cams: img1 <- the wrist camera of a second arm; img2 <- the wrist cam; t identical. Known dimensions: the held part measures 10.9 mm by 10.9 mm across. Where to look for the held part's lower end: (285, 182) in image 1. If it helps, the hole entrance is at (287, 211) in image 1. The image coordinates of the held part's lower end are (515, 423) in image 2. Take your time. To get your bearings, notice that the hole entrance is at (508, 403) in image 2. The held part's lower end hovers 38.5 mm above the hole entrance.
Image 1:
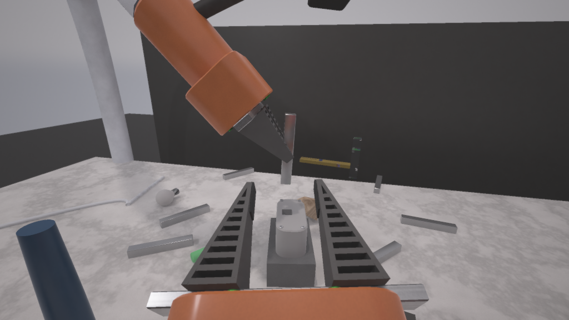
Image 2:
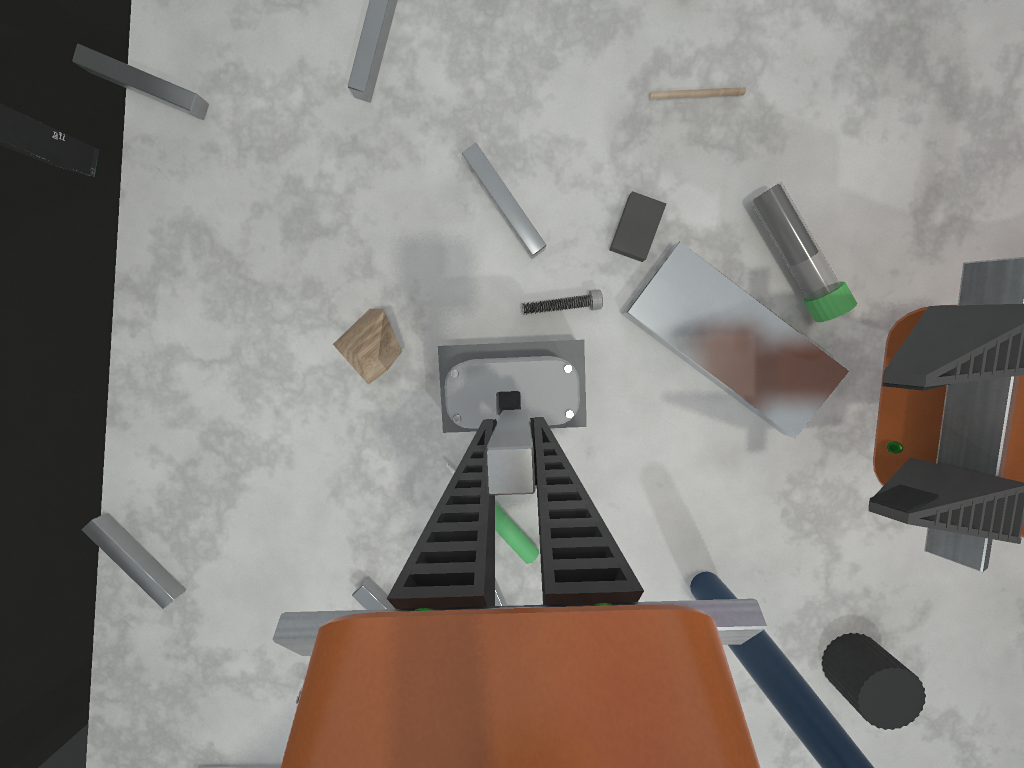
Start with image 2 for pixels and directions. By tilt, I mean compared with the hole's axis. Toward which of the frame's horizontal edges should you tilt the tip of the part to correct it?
Toward the top edge
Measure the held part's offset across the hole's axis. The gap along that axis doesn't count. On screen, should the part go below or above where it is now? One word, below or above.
above
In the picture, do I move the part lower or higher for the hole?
Move it higher in the picture.
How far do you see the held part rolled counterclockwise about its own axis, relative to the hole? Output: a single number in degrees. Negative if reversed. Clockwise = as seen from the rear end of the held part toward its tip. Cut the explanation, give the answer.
0
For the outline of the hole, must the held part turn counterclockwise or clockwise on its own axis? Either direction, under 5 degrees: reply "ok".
ok
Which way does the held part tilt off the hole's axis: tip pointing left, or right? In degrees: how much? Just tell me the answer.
Right, 1 degree
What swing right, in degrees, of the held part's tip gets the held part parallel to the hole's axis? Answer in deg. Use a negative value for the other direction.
-1
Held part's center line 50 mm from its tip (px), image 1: (288, 137)
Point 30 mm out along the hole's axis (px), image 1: (287, 188)
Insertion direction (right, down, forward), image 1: [-0.02, 0.94, 0.33]
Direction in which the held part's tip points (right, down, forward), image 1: [-0.07, 0.95, 0.31]
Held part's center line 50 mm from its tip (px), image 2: (512, 449)
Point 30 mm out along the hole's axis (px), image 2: (507, 413)
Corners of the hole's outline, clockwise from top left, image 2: (496, 391), (520, 390), (521, 414), (497, 415)
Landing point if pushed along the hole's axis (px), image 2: (515, 408)
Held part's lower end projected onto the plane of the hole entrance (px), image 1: (284, 213)
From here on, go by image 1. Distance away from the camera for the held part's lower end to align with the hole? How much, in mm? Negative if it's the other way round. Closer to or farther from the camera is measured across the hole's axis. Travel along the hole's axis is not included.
+3.6
